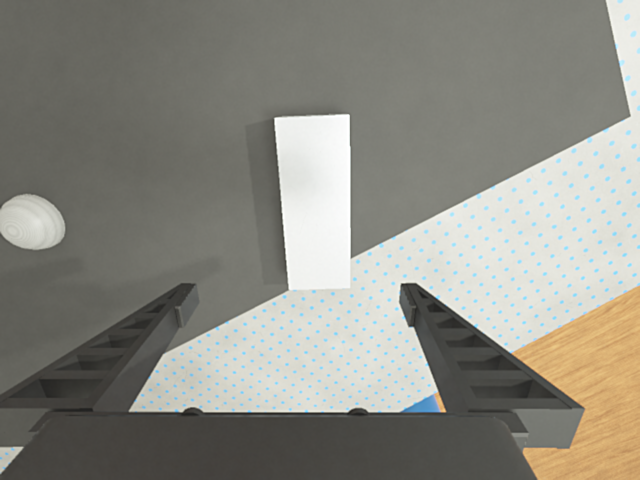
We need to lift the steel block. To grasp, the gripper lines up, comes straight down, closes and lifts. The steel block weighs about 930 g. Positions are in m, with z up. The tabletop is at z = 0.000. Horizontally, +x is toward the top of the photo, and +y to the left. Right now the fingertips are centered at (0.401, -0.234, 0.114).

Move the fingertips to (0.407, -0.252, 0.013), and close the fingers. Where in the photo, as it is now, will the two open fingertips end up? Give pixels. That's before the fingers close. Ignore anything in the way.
(275, 206) and (394, 205)

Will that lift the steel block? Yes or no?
Yes
